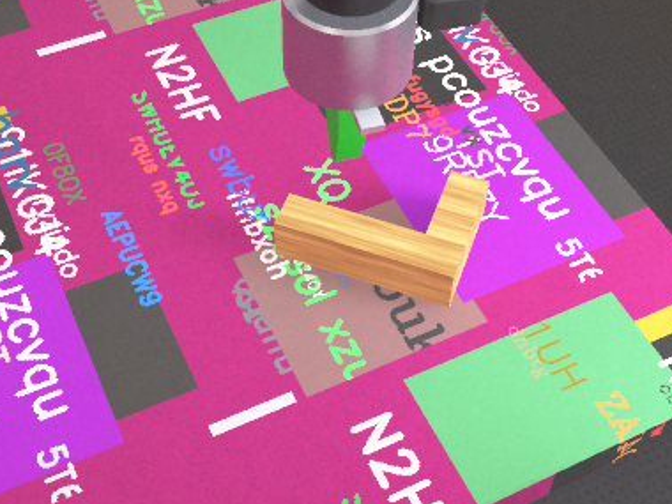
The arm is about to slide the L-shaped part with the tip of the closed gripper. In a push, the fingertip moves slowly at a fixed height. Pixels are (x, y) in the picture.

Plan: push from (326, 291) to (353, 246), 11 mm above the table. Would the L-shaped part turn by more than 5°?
Yes

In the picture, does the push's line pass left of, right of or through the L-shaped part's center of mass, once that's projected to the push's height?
Left of it

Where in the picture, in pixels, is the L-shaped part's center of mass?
(397, 240)
